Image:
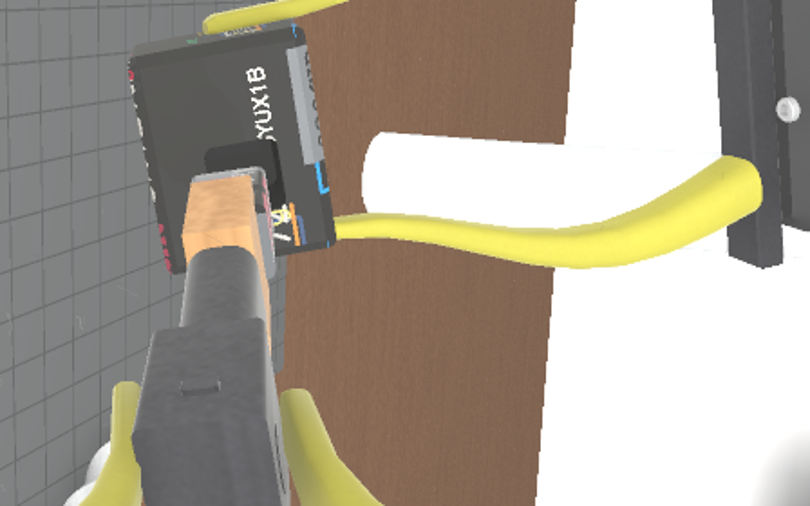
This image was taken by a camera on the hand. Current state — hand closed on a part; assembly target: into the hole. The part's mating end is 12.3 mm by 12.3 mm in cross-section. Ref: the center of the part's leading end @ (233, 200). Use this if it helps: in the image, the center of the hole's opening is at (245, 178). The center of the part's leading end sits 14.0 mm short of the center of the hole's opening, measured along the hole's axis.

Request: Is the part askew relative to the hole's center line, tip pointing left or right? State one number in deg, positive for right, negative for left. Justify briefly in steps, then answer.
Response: Tip at (233, 200)
50 mm back along its center line: (225, 331)
If it were straight, that would be at (256, 298)
The difference has a component of 30.4 px left
At about 7.97 px/mm, that's 30.4 / 7.97 = 3.8 mm
Its tail end leans asin(3.8 / 50) = 4° that way, so its tip points right
So: +4
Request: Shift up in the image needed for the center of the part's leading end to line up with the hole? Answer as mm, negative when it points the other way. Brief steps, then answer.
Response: Tip at (233, 200), hole at (245, 178)
Gap along the axis ≈ 14.0 mm
Pushed straight in, it lands at (228, 181)
Its miss has a component of 3.4 px down in the image
Scale that way ≈ 5.39 px/mm
Offset = 3.4 / 5.39 = 0.6 mm
So: +0.6
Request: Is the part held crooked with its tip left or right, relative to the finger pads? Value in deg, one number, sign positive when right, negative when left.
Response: +6
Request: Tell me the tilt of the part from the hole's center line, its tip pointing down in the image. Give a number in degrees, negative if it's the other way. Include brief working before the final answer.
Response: Tip at (233, 200)
50 mm back along its center line: (225, 331)
If it were straight, that would be at (256, 298)
The difference has a component of 33.9 px down in the image
At about 7.51 px/mm, that's 33.9 / 7.51 = 4.5 mm
Its tail end leans asin(4.5 / 50) = 5° that way, so its tip points up in the image
So: -5
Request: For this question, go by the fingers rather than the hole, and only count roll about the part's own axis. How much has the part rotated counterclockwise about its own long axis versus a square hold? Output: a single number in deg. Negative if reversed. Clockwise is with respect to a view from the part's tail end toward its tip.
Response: +14
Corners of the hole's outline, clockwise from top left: (202, 149), (275, 136), (287, 206), (215, 219)
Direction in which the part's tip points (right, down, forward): [0.09, -0.33, 0.94]
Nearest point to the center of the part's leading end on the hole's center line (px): (251, 196)
